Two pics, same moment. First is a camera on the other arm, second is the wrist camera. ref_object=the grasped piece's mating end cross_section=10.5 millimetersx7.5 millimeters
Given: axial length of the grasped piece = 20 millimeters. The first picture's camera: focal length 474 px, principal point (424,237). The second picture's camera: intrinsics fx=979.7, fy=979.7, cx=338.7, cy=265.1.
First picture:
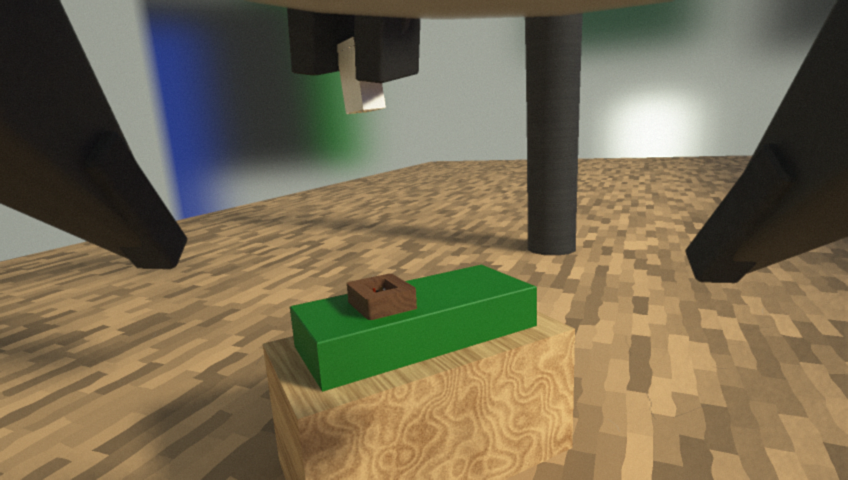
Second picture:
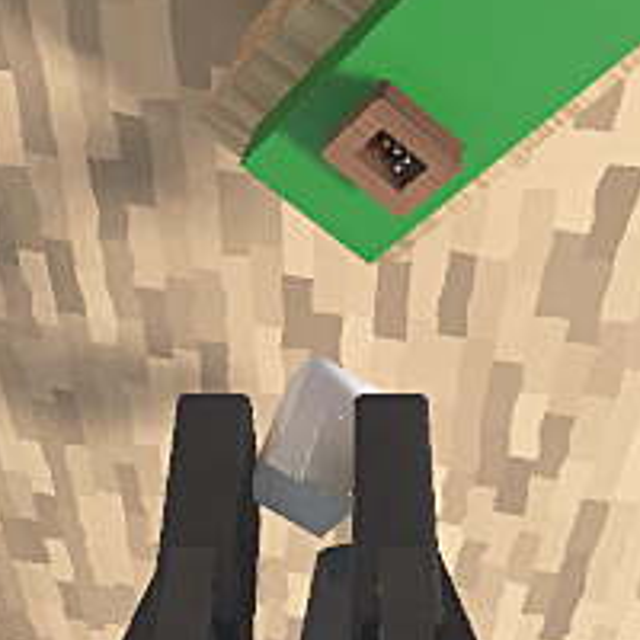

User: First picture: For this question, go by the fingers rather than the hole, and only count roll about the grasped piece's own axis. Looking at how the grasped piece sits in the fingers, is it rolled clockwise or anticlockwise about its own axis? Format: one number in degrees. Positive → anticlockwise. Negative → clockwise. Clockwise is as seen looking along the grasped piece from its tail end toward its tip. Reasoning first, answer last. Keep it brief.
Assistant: Across its tip, its midline runs from (354,112) to (376,110)
Square in the fingers, that would run from (359,111) to (371,111)
So it's rolled about 30° clockwise
Final answer: -30

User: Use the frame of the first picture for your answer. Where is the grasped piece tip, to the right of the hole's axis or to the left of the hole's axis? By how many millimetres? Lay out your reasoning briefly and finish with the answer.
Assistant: Tip at (365,111), hole at (380,285)
Gap along the axis ≈ 54.6 mm
Pushed straight in, it lands at (379,285)
Its miss has a component of 0.8 px to the left
Scale that way ≈ 3.1 px/mm
Offset = 0.8 / 3.1 = 0.3 mm
Final answer: Left, 0.3 mm

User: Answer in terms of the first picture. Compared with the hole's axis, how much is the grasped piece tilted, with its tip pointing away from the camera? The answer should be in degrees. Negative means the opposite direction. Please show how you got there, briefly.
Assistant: If it were straight, the grasped piece would be seen about 92° from end-on
It's seen about 93° from end-on
Its tail end leans 93 - 92 = 1° further from the camera, so its tip points nearer to the camera
Final answer: -1
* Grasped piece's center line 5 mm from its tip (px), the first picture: (363,94)
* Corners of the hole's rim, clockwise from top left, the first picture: (362,283), (384,278), (398,287), (375,292)
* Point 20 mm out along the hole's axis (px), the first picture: (375,225)
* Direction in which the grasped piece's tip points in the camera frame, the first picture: [0.12, 0.97, 0.22]
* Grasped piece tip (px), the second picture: (334,384)
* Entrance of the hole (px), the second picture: (391,161)
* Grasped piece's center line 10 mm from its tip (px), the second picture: (314,441)
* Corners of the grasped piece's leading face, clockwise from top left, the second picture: (314,350), (381,390), (353,417), (288,378)
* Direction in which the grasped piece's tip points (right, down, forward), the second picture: [0.24, -0.63, 0.74]
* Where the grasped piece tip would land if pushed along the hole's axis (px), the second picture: (390,162)

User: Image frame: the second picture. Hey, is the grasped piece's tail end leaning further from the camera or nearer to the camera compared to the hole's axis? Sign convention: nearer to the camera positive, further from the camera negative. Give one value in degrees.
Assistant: -2
